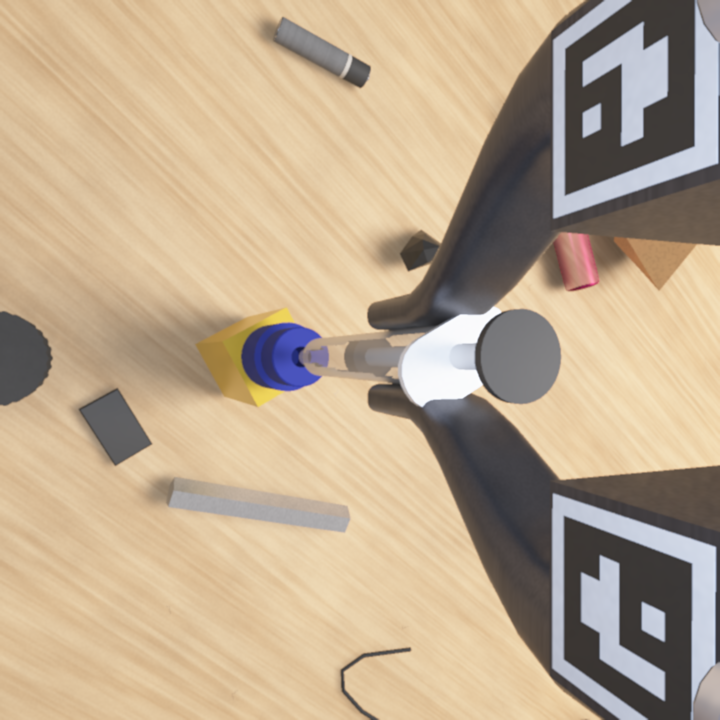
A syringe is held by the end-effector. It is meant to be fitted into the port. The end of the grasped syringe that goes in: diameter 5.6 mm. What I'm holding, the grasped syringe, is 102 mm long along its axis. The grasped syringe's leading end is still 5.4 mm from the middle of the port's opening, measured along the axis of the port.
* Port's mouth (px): (301, 357)
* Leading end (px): (306, 357)
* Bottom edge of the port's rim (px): (301, 367)
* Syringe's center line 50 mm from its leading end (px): (369, 356)
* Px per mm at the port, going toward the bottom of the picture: 3.4
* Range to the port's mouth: 17.5 cm
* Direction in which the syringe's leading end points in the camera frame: [-0.35, -0.01, 0.94]
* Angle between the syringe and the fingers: 0.0 deg
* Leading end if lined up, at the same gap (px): (307, 357)
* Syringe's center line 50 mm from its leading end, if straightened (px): (386, 357)
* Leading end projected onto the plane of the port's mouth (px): (300, 357)

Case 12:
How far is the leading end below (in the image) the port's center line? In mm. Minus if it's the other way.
0

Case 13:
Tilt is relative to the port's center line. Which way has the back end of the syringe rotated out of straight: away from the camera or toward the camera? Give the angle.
Toward the camera, 4.3°

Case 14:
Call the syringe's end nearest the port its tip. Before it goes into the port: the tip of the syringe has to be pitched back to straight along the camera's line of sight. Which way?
Toward the lens
